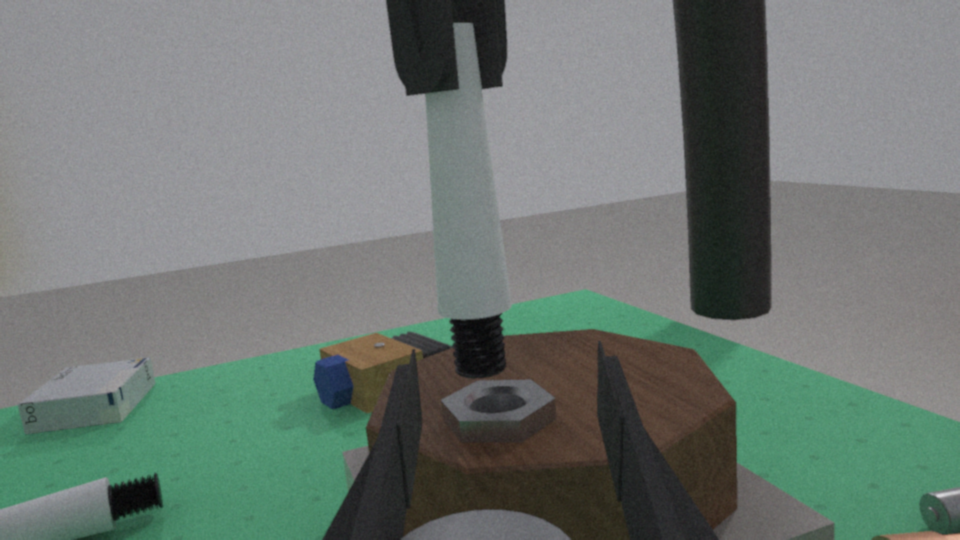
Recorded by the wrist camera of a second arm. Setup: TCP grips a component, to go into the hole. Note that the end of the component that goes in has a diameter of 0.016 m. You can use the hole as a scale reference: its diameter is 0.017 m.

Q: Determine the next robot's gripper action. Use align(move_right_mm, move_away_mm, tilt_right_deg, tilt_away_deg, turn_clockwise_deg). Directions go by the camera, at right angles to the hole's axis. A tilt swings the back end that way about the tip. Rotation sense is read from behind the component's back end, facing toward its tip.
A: align(4.1, -0.9, 0, 0, 0)
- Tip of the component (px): [480, 369]
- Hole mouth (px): [497, 399]
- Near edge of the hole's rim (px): [498, 410]
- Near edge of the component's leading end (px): [481, 378]
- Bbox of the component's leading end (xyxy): [456, 360, 504, 378]
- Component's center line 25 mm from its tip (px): [472, 288]
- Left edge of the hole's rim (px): [469, 401]
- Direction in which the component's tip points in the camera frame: [0.09, 0.97, 0.22]
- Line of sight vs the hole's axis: 67 deg
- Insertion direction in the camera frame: [0.09, 0.97, 0.22]
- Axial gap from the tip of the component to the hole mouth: 9 mm
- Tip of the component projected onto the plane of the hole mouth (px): [483, 399]
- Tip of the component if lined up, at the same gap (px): [494, 369]
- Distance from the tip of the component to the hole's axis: 4 mm
